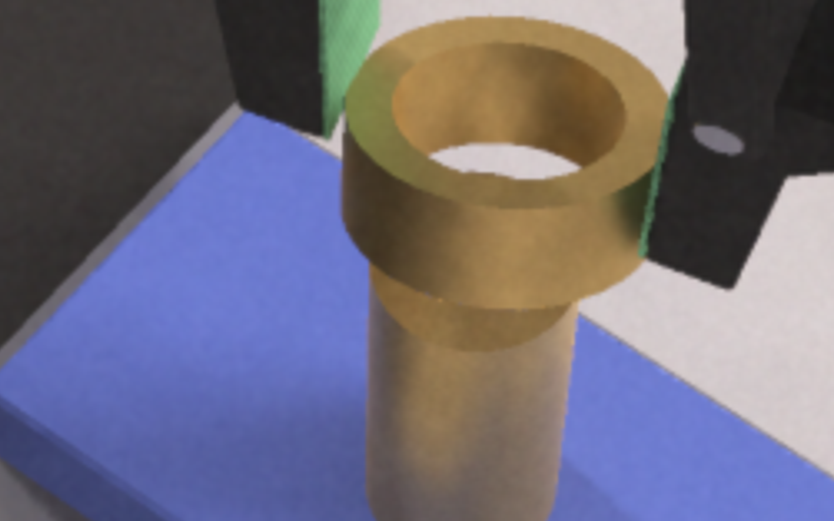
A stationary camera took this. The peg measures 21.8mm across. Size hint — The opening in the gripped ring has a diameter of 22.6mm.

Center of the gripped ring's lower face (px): (500, 211)
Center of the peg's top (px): (476, 260)
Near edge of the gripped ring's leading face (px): (493, 311)
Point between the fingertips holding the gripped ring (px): (507, 139)
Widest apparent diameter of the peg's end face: 214 px
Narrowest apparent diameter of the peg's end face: 179 px
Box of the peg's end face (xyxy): [369, 171, 582, 352]
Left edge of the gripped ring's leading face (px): (340, 199)
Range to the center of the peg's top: 36.0 cm
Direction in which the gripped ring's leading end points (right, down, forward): [-0.04, 0.68, 0.74]
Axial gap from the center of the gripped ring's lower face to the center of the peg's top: 1.04 cm
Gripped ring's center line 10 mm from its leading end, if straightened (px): (505, 151)
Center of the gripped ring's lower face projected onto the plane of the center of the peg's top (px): (495, 270)

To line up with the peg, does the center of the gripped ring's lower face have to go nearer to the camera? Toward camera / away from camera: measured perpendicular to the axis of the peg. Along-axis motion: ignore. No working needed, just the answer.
No

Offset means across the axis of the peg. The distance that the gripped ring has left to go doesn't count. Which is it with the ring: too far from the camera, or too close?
Too close to the camera, 1.0 mm.

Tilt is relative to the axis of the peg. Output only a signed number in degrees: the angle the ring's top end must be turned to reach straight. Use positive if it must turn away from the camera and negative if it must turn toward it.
-19

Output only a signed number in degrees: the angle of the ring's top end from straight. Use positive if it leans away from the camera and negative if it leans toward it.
19
